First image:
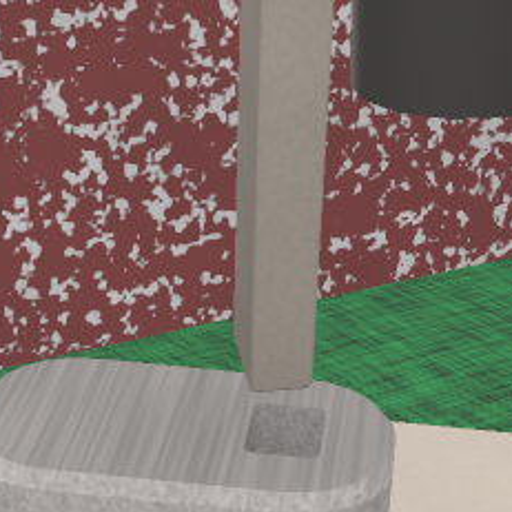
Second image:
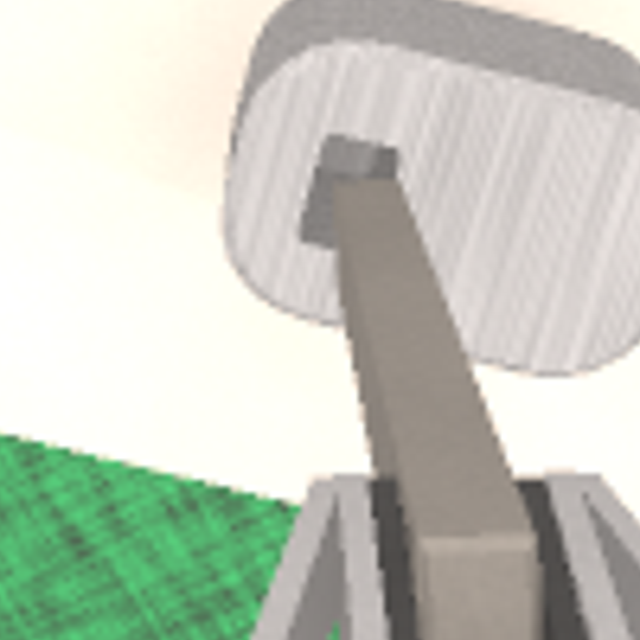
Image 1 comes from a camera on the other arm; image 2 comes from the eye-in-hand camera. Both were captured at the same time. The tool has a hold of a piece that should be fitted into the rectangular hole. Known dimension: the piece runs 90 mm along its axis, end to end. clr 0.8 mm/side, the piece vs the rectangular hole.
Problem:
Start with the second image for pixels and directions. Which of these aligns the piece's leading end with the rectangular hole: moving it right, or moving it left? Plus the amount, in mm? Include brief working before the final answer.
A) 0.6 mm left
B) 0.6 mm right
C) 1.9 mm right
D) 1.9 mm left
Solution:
Leading end at (368, 234), rectangular hole at (348, 195)
Gap along the axis ≈ 7.9 mm
Pushed straight in, it lands at (367, 200)
Its miss has a component of 18.9 px right
Scale that way ≈ 9.71 px/mm
Offset = 18.9 / 9.71 = 1.9 mm
=> D
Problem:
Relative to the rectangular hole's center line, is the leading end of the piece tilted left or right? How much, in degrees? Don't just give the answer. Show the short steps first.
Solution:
Leading end at (368, 234)
50 mm back along its center line: (414, 398)
If it were straight, that would be at (376, 520)
The difference has a component of 39.7 px right
At about 13.27 px/mm, that's 39.7 / 13.27 = 3.0 mm
Its back end leans asin(3.0 / 50) = 3° that way, so its leading end points left
=> 3° left
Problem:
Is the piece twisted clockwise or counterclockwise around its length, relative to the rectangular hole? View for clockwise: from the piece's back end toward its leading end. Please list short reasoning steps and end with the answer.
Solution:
Across its leading end, its midline runs from (340, 235) to (396, 232)
Matched to the rectangular hole, that would run from (341, 227) to (395, 240)
So it's rolled about 17° counterclockwise
=> Counterclockwise
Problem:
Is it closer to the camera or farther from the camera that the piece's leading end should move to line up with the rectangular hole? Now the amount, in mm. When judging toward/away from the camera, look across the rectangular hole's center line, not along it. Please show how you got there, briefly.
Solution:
The second image: leading end at (368, 234), rectangular hole at (348, 195)
The first image: leading end at (271, 363), rectangular hole at (286, 429)
Let g be the gap along the axis, d the offset away from the second image's camera, and s the offset to the right in the second image
s ≈ 2.0 mm
In the second image it looks 3.8 mm out along the axis: 0.42 g + 0.91 d - 0.01 s = 3.8
In the first image it looks 7.1 mm out along the axis: 0.9 g + 0.43 d - 0.09 s = 7.1
Solving: g = 7.8 mm, d = 0.6 mm
=> 0.6 mm closer
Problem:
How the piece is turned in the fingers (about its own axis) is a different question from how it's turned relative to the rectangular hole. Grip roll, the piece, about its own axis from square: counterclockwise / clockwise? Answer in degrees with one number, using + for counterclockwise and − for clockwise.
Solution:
2
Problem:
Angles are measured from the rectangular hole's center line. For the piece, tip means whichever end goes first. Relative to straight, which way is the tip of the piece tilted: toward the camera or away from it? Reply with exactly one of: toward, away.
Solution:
away
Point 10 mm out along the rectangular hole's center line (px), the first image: (291, 347)
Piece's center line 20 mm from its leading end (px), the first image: (278, 203)
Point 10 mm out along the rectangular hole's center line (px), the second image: (348, 238)
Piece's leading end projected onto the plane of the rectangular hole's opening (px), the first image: (267, 428)
